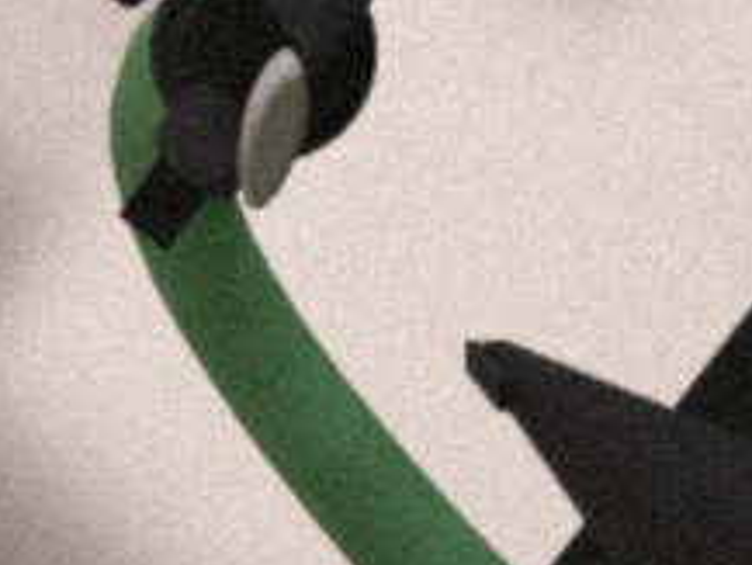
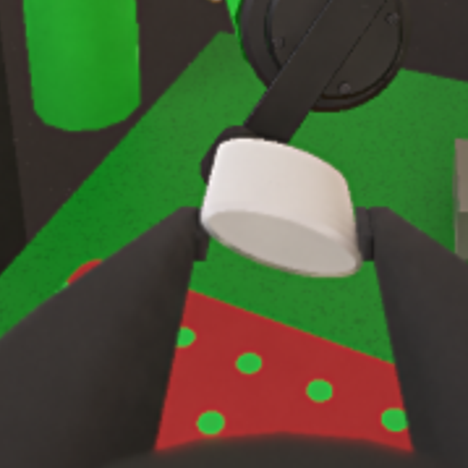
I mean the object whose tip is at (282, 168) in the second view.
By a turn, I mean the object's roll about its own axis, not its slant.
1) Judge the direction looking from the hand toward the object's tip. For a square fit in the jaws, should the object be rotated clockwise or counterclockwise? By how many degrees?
Counterclockwise, 18 deg

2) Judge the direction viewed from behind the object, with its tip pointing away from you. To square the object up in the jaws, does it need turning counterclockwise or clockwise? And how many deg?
Counterclockwise, 18 deg

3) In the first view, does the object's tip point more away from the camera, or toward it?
Toward
